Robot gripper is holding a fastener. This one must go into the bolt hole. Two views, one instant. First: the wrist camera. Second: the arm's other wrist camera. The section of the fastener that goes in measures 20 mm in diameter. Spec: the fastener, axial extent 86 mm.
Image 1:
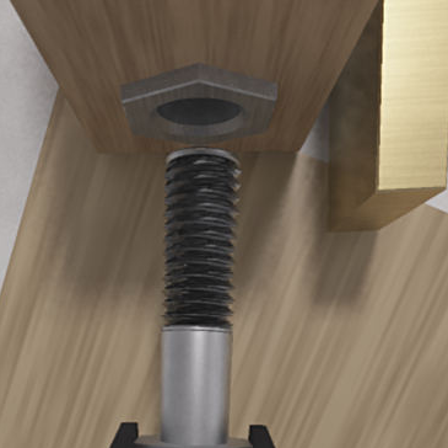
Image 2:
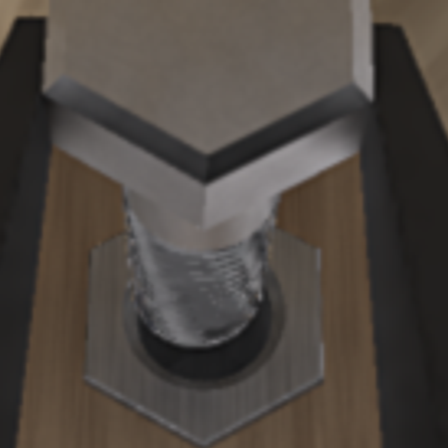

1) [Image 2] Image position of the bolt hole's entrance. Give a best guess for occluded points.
(203, 311)
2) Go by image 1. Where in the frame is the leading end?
(203, 160)
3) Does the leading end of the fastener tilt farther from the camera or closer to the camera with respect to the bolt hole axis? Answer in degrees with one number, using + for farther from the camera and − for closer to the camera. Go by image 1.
4
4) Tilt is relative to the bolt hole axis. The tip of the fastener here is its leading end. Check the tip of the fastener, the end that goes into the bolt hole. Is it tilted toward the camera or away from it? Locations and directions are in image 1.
Away from it
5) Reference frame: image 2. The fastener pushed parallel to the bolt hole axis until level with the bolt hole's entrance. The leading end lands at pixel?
(197, 307)
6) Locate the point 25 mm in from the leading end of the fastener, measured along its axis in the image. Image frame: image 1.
(199, 262)
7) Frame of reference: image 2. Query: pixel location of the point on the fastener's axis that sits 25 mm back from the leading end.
(199, 226)
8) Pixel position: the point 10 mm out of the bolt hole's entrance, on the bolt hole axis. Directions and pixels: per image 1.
(199, 162)
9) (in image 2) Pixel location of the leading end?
(196, 284)
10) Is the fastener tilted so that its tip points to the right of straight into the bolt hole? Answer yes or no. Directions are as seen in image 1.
yes
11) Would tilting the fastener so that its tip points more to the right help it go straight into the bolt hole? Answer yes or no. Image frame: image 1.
no
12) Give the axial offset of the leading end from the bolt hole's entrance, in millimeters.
9
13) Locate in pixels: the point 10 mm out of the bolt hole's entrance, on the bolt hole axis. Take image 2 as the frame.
(202, 287)
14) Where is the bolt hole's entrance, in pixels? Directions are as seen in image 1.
(199, 118)
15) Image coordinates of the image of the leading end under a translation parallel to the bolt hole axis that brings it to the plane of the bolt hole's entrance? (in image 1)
(203, 119)
